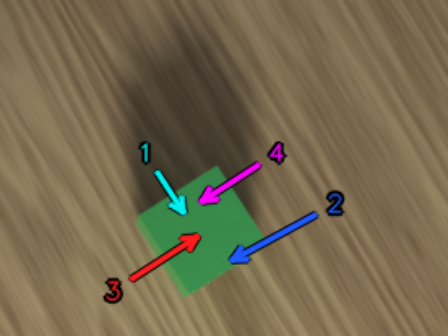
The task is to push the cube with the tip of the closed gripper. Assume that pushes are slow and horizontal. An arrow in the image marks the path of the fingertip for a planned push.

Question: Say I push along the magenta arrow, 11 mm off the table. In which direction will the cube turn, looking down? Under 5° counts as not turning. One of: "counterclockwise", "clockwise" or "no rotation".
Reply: counterclockwise

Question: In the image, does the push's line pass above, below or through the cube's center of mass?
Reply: Above it

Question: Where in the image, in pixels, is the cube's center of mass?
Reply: [199, 233]

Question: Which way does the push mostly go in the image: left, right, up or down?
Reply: left
